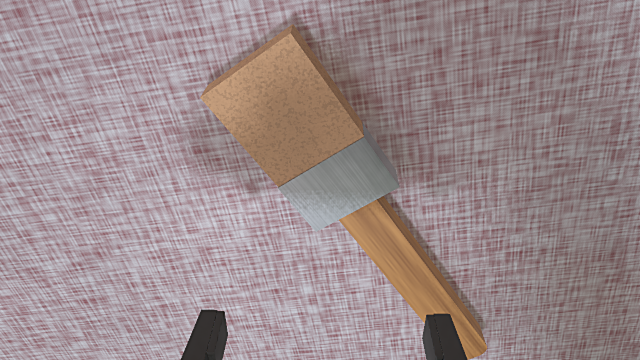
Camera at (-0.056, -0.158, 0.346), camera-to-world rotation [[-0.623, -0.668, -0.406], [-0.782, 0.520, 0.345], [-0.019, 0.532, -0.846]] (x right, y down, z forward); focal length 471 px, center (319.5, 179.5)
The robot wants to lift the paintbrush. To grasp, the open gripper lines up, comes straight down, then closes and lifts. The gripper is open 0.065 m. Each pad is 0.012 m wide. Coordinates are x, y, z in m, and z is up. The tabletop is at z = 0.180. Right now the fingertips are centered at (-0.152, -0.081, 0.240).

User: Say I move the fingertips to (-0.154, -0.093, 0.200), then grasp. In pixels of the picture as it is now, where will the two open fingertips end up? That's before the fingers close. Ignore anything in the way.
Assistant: (268, 232) and (433, 234)

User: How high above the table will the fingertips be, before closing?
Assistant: 0.020 m

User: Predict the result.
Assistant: The fingers miss it, and close on air.

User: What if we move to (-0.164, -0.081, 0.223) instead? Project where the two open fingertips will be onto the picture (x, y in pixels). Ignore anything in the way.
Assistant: (257, 304) and (433, 307)

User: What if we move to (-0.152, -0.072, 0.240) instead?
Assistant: (207, 333) and (401, 336)

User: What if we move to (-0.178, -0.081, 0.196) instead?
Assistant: (287, 274) and (438, 276)

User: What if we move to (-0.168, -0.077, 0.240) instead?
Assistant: (248, 352) and (436, 356)
